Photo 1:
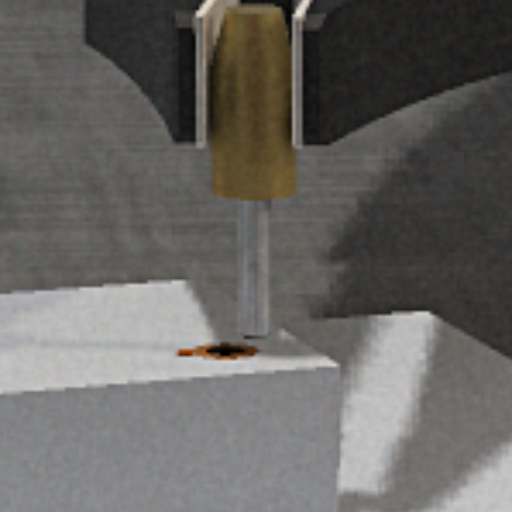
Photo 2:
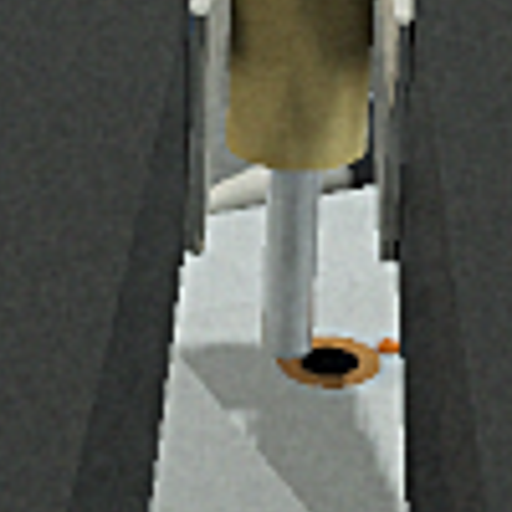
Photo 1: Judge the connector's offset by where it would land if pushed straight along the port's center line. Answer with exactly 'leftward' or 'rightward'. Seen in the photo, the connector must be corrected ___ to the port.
leftward
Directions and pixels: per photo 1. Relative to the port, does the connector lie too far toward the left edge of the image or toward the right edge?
It lies too far toward the right edge.
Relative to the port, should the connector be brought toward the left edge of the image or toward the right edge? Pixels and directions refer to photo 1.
It should be brought toward the left edge.
